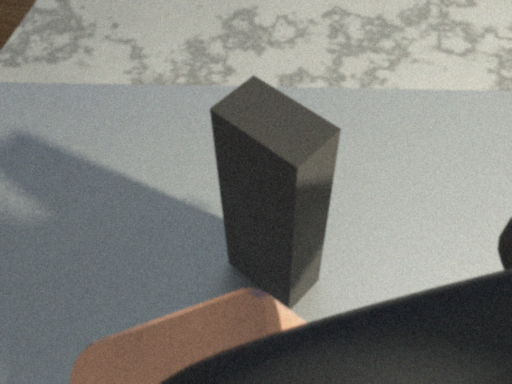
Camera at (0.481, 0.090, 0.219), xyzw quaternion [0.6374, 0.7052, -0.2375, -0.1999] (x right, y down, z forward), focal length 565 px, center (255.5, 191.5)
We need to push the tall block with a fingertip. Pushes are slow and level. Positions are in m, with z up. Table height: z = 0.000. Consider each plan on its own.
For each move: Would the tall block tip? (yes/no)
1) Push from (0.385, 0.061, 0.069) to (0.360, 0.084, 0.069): yes
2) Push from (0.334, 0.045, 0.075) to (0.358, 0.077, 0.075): yes
